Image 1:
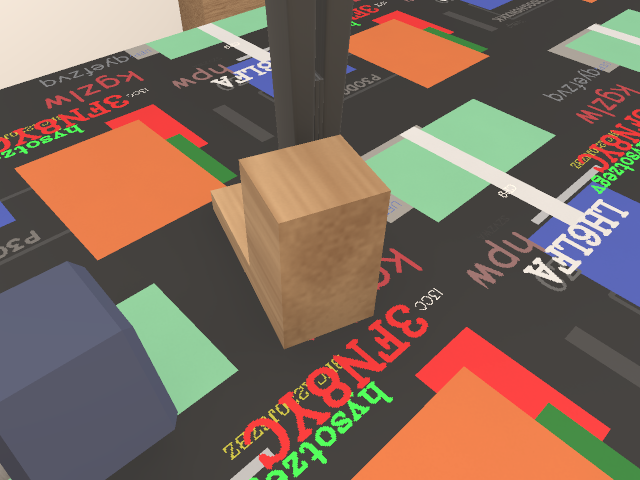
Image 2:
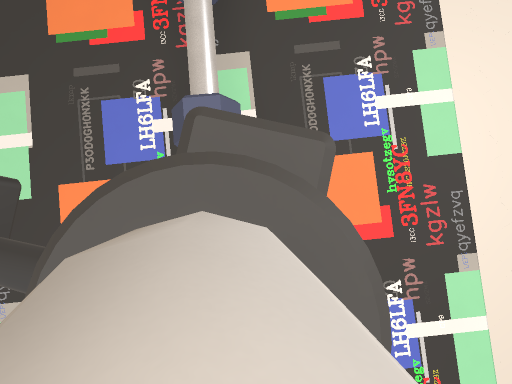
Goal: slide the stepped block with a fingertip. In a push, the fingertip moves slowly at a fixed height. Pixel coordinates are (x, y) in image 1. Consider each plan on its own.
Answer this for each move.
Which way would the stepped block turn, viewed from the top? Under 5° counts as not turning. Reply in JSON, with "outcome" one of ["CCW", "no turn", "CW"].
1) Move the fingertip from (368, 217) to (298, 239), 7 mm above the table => {"outcome": "CCW"}
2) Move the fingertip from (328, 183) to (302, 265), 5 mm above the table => {"outcome": "CCW"}
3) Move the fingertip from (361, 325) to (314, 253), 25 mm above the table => {"outcome": "no turn"}
